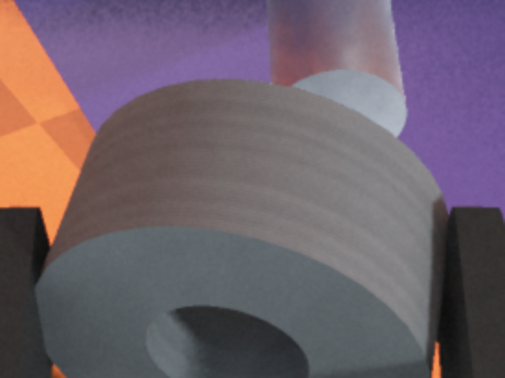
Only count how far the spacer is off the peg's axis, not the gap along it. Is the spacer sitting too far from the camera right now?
No
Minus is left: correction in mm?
8.5 mm
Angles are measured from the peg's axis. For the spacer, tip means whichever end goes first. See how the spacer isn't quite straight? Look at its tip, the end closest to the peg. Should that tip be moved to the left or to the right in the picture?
Left
